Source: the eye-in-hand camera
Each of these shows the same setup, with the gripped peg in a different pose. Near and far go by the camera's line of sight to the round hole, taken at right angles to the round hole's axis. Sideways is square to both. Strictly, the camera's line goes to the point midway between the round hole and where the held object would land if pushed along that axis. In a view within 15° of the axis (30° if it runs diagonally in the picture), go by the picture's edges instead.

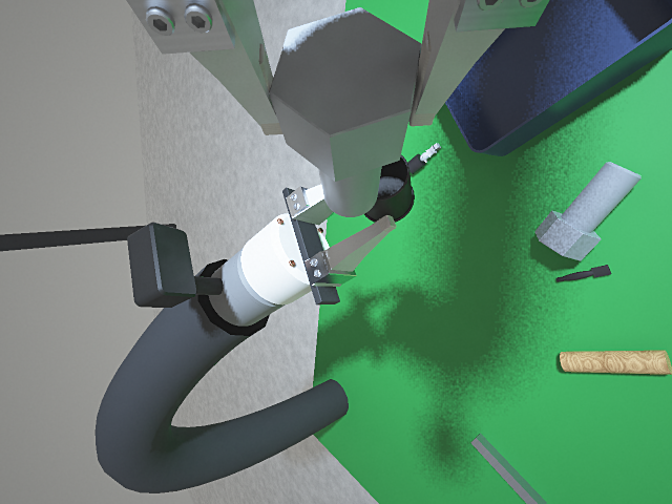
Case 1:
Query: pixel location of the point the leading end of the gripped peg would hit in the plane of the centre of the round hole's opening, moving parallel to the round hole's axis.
(351, 196)

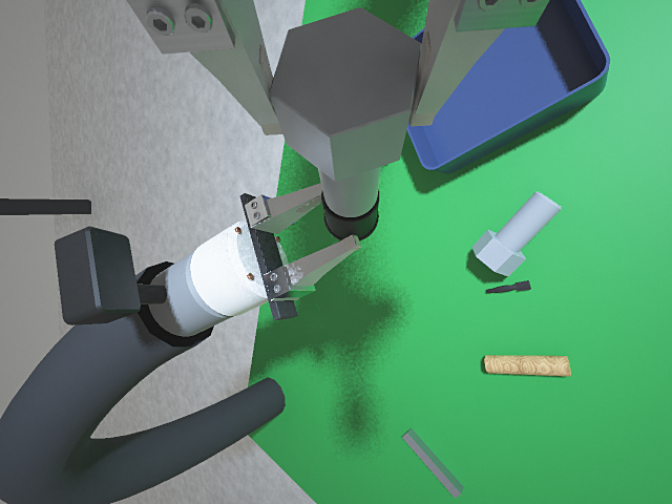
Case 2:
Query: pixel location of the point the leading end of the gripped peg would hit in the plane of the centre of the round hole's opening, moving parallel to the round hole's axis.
(350, 194)

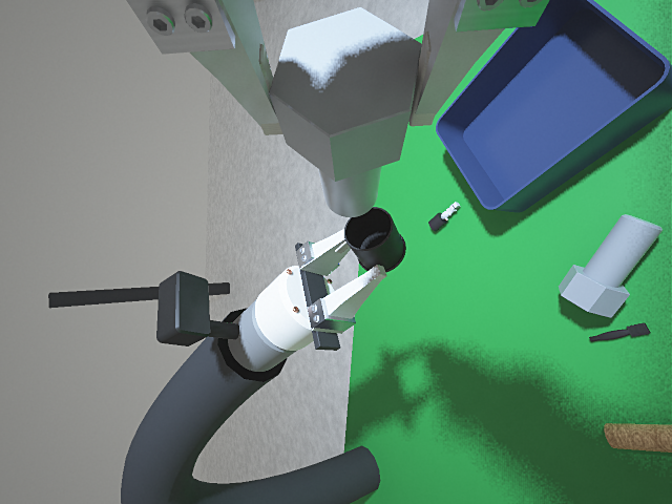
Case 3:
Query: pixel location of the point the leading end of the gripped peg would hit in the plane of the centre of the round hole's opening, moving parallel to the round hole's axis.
(368, 224)

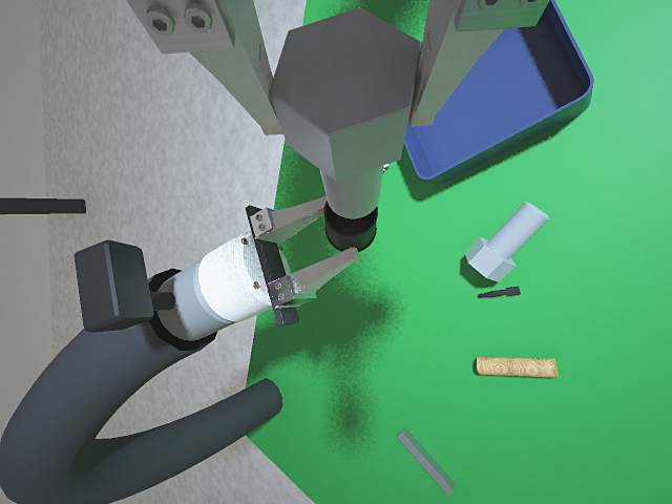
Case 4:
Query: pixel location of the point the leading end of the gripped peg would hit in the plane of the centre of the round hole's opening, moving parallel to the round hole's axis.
(353, 207)

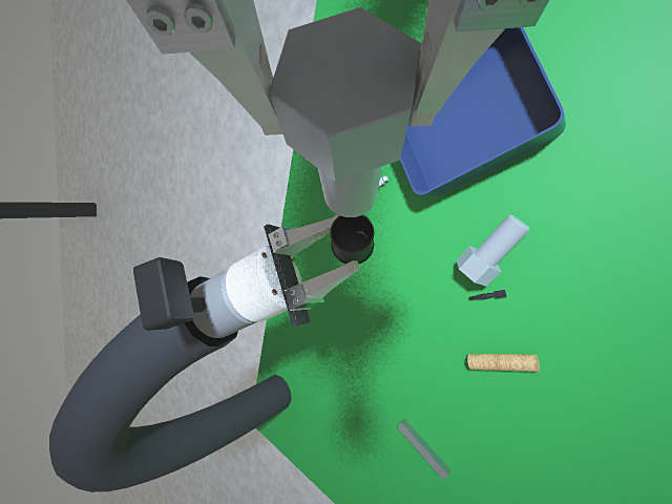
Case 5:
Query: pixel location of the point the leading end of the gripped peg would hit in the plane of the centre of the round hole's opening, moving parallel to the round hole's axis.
(352, 231)

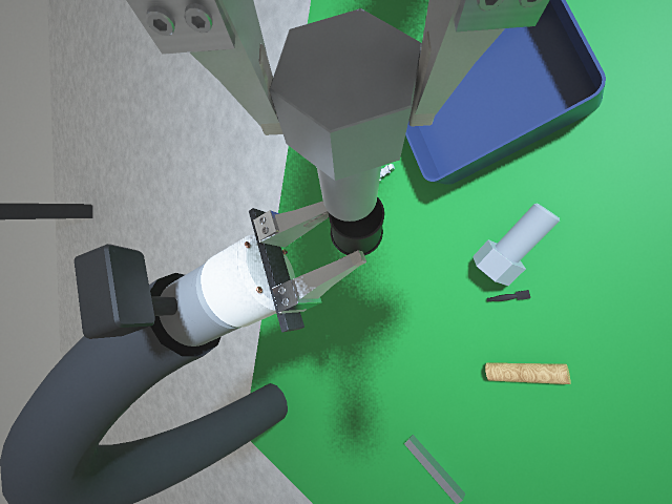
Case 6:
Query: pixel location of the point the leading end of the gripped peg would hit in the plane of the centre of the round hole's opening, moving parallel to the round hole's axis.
(350, 206)

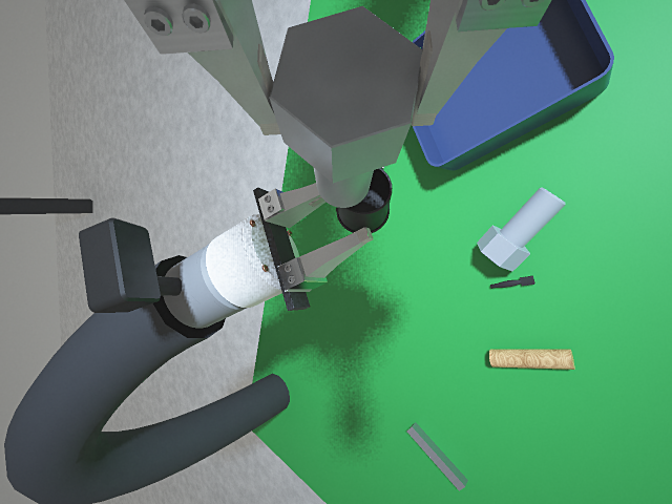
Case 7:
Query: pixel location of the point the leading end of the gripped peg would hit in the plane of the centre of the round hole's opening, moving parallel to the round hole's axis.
(343, 188)
